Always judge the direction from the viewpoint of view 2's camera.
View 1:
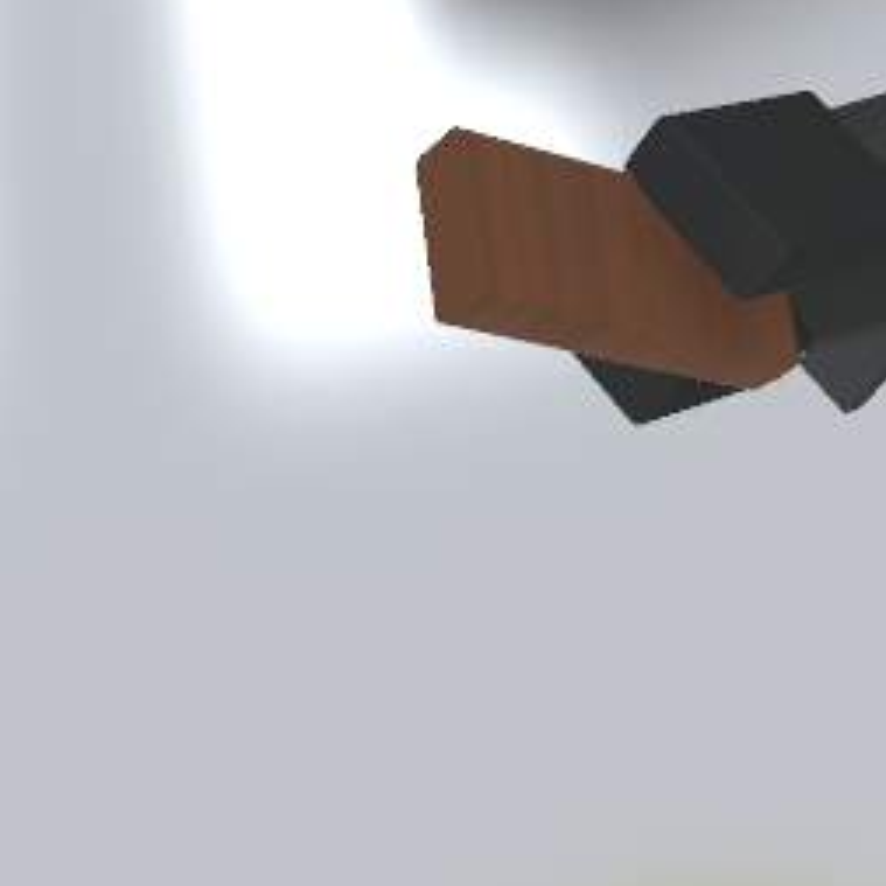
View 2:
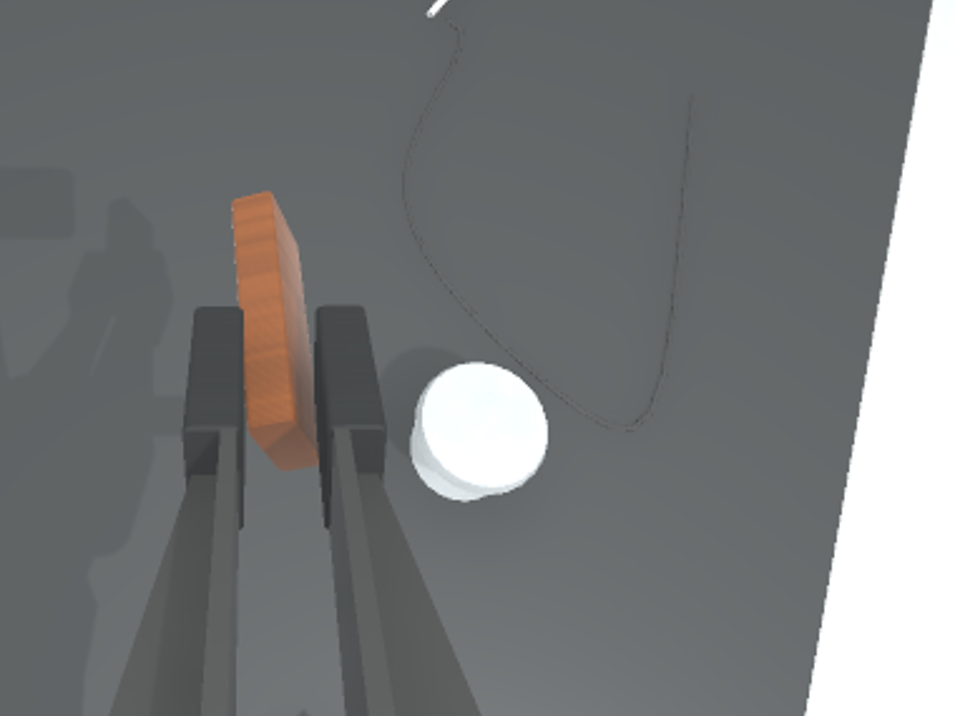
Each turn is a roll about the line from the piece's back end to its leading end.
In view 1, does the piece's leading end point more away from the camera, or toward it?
toward
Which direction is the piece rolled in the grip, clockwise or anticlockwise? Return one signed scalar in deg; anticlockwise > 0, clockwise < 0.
17
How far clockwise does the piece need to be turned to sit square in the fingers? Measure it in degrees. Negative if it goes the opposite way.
17
